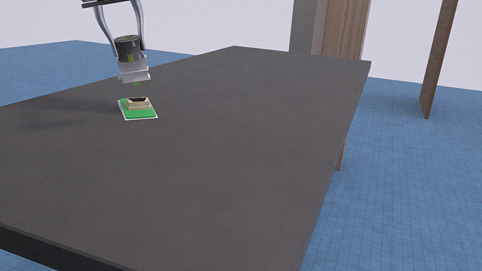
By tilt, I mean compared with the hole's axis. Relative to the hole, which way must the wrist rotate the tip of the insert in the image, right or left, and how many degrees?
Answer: Left, 10 degrees
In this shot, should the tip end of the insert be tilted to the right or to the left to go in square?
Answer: It should be tilted to the left.
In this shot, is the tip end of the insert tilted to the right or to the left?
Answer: It's tilted to the right.
